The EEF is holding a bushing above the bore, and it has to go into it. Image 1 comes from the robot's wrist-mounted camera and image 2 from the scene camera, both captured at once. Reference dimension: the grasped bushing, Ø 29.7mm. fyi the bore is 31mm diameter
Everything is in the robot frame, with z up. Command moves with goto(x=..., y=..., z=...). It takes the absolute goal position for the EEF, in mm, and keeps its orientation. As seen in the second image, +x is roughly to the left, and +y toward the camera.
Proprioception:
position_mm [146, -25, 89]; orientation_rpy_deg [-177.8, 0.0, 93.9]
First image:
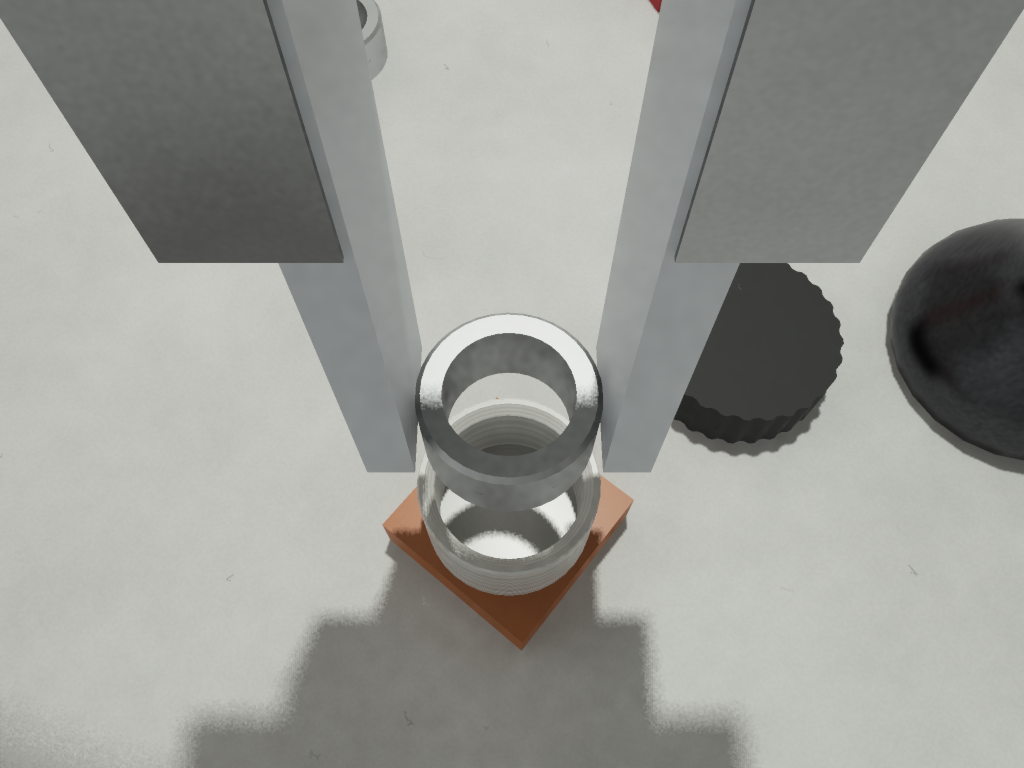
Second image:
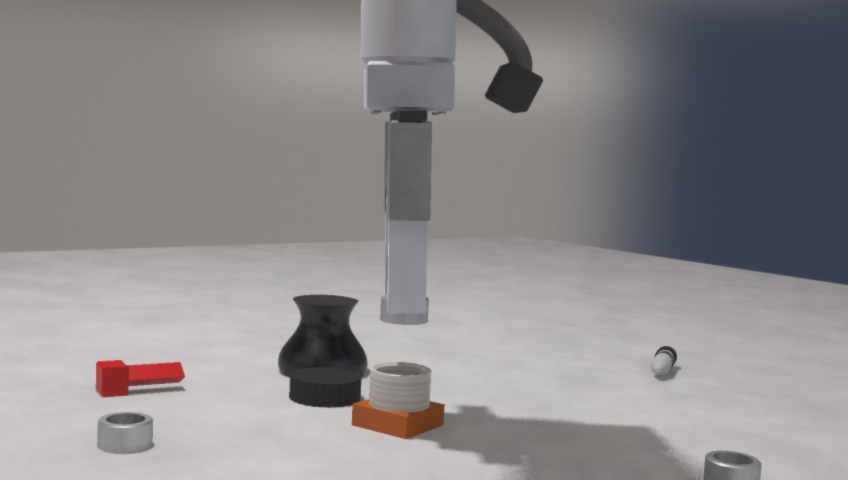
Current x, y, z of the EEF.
[146, -25, 89]
